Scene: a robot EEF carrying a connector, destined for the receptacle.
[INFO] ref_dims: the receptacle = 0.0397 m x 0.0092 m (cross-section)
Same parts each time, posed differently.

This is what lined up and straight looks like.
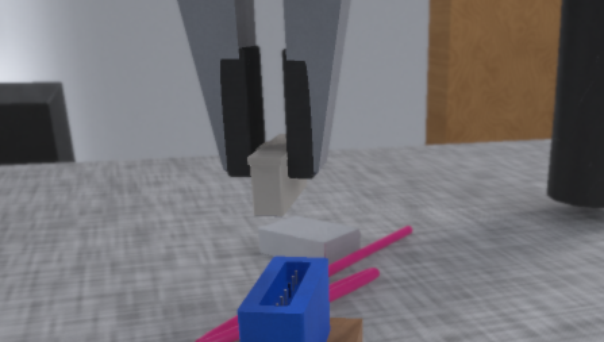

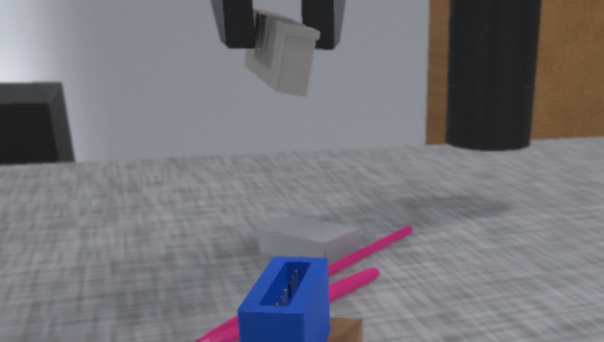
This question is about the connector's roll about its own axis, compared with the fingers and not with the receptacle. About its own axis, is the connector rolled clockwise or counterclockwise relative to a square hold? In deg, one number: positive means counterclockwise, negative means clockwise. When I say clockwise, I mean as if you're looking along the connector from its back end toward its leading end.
+13
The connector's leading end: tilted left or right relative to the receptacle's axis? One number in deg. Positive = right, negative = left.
-12
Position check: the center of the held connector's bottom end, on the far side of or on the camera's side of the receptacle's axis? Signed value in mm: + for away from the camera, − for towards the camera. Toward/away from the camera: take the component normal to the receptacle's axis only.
-3
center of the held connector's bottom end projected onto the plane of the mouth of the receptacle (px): [284, 285]

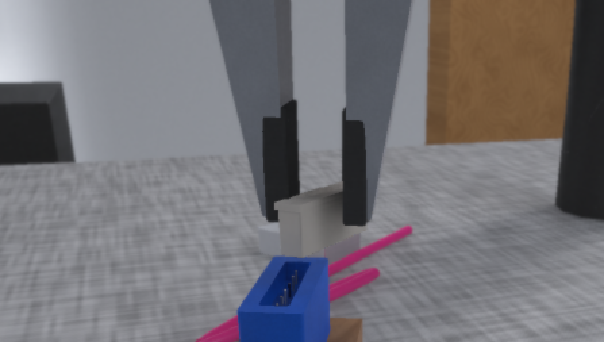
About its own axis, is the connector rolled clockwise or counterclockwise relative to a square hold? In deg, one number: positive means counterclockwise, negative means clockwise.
-25
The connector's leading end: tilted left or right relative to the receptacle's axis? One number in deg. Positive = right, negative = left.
+1
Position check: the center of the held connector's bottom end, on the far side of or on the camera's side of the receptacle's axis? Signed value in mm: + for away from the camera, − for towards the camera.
+8
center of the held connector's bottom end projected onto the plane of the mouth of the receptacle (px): [327, 272]

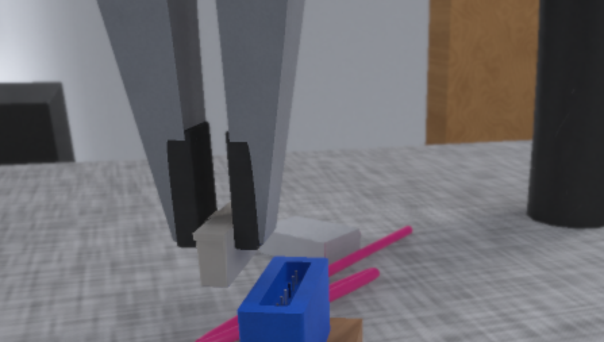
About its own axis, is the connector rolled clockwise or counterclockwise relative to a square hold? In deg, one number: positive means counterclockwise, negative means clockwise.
0
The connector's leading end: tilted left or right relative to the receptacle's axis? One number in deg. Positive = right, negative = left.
0
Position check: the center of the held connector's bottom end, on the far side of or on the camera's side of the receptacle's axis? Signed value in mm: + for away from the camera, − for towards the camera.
+5
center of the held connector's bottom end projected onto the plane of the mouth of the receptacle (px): [234, 280]

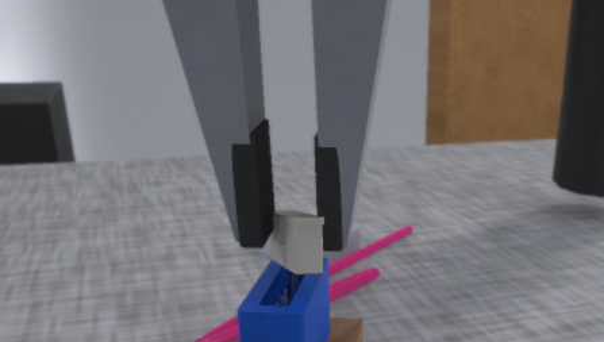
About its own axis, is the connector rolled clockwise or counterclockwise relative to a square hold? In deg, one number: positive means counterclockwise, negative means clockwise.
+23
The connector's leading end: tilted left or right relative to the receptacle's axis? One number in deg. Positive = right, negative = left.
-1
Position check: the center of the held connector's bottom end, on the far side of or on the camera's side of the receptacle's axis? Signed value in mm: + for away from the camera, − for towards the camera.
0
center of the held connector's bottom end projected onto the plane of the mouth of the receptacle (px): [296, 281]

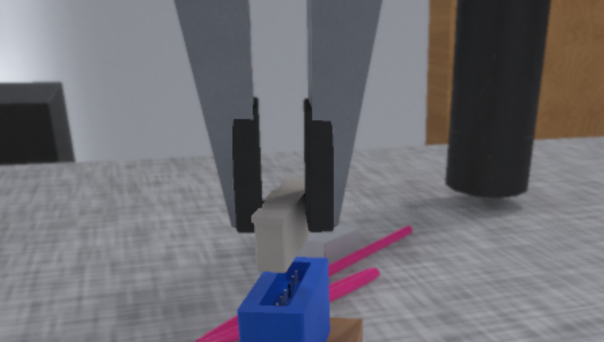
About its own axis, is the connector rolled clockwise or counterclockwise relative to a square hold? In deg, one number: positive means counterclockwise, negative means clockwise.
-16
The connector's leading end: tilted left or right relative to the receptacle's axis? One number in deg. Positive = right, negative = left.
-1
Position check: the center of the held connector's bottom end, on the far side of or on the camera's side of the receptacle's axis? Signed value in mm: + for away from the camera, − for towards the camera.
-5
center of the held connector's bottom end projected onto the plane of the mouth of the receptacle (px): [289, 287]

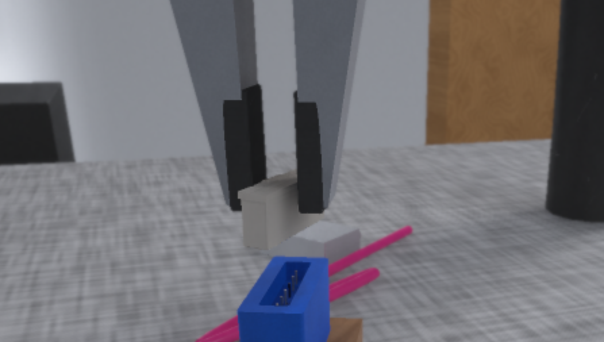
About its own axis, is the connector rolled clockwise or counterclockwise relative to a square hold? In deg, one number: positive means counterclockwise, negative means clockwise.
-16
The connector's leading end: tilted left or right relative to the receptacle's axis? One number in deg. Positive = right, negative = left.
-2
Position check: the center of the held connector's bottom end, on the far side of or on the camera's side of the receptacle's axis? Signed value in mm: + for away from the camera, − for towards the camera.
+3
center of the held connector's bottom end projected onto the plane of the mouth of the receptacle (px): [289, 278]

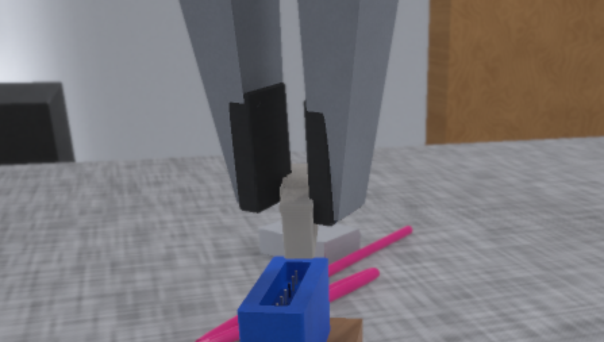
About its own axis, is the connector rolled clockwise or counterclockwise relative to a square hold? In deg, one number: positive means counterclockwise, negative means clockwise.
+28
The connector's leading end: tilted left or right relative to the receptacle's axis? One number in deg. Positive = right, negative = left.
+1
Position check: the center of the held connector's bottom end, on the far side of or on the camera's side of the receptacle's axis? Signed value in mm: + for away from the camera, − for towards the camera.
-1
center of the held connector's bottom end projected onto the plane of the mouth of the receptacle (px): [305, 282]
